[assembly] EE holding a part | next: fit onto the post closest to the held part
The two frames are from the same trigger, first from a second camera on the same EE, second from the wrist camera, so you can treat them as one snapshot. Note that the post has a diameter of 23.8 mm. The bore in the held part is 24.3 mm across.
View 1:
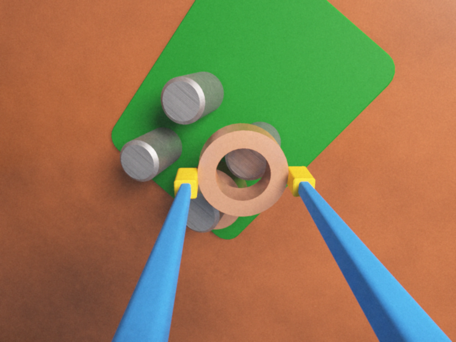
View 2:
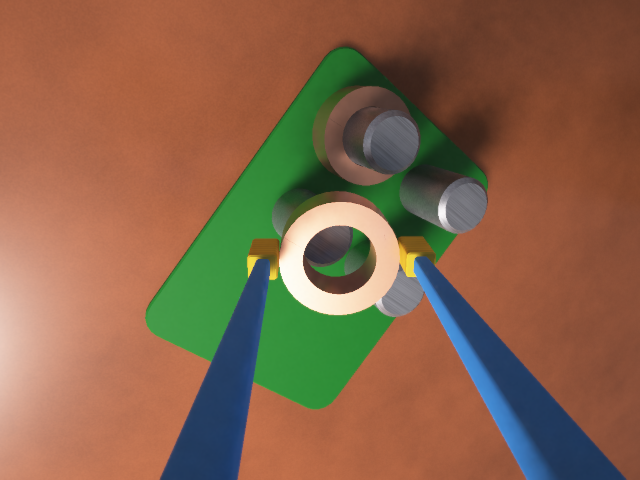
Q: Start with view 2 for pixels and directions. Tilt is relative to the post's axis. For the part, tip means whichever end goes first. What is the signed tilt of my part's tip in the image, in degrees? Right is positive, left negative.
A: 17.5°
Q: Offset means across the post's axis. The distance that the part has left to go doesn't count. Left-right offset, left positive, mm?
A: -1.1 mm
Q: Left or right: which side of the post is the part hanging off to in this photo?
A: right
